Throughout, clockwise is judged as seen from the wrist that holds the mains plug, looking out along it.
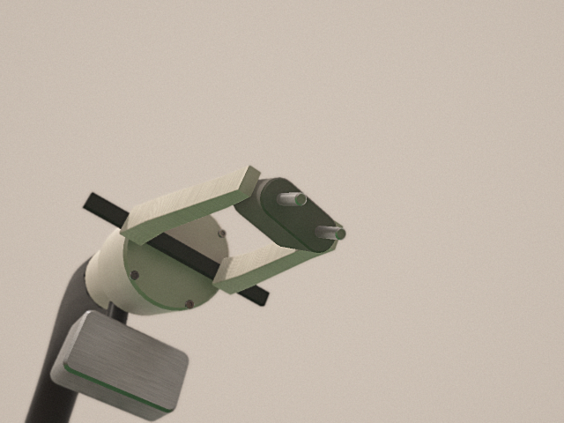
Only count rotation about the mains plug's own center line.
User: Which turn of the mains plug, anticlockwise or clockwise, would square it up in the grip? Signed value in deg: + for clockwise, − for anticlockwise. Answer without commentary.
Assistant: 7

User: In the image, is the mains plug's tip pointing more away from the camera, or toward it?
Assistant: toward
